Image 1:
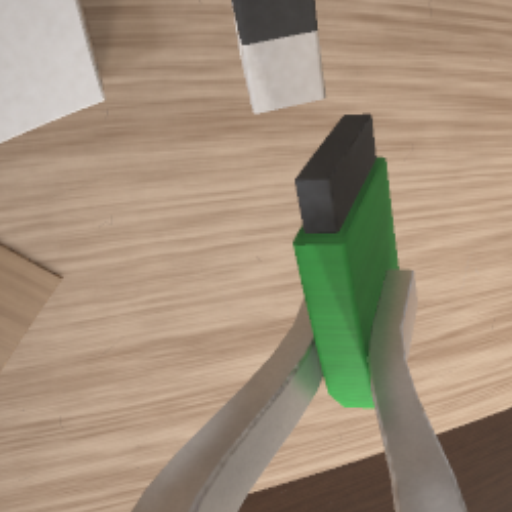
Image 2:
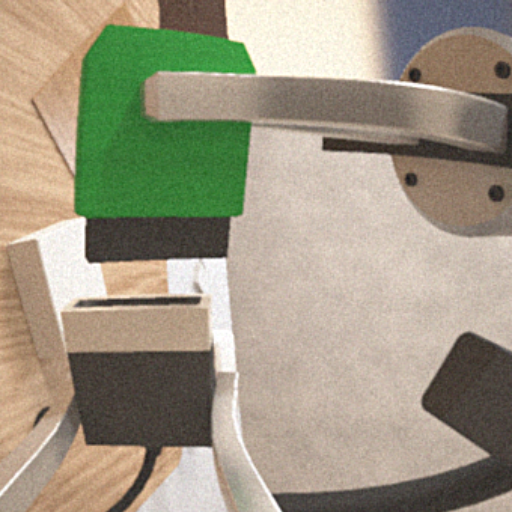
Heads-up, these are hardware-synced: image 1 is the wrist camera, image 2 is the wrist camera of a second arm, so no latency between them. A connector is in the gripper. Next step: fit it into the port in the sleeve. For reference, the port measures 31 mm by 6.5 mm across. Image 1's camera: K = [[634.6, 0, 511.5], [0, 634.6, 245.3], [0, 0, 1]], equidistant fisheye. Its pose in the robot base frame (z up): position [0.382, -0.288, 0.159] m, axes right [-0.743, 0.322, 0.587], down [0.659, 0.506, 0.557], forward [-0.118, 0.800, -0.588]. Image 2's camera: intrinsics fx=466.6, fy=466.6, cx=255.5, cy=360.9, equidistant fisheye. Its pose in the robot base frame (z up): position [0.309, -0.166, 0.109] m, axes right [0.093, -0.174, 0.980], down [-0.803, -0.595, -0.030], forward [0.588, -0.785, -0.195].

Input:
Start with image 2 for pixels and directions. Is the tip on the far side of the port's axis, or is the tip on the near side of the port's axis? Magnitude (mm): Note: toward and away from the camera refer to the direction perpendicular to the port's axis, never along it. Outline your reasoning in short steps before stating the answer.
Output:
Image 2: tip at (157, 257), port at (136, 301)
Image 1: tip at (337, 142), port at (276, 71)
Let g be the gap along the axis, d the offset away from image 2's camera, and s the offset to the right in image 2
s ≈ 5.5 mm
In image 2 it looks 8.8 mm out along the axis: 0.95 g + 0.3 d - 0.01 s = 8.8
In image 1 it looks 8.1 mm across the axis (right is positive): -0.99 d - 0.16 s = 8.1
Solving: g = 12.2 mm, d = -9.1 mm
Final answer: 9.1 mm to the near side
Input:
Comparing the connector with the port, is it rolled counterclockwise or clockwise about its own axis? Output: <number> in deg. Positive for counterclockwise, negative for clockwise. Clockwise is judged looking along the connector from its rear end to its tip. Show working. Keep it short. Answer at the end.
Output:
Across its tip, its midline runs from (86, 261) to (223, 255)
Matched to the port, that would run from (89, 254) to (229, 262)
So it's rolled about 26° counterclockwise
Final answer: 26
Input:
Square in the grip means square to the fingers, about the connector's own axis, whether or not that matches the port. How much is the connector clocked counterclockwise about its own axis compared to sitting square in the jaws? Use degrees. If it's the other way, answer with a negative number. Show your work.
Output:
Across its tip, its midline runs from (86, 261) to (223, 255)
Square in the fingers, that would run from (86, 261) to (223, 255)
So it's rolled about 0°
Final answer: 0
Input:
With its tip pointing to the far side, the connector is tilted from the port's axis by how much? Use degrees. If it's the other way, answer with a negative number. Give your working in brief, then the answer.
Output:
If it were straight, the connector would be seen about 78° from end-on
It's seen about 78° from end-on
Its rear end leans 78 - 78 = 0°
Final answer: 0
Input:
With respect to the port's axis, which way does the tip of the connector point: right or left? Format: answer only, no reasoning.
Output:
left
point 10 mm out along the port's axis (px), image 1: (285, 124)
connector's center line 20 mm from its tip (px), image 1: (352, 245)
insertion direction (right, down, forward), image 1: [0.00, -0.81, -0.58]
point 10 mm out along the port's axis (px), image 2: (132, 260)
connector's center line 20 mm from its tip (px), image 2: (162, 162)
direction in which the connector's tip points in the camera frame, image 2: [-0.09, 0.91, 0.41]
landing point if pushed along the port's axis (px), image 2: (161, 311)
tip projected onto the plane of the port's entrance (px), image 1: (328, 74)
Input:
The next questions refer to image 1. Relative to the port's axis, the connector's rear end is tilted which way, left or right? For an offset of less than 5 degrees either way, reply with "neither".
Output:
neither
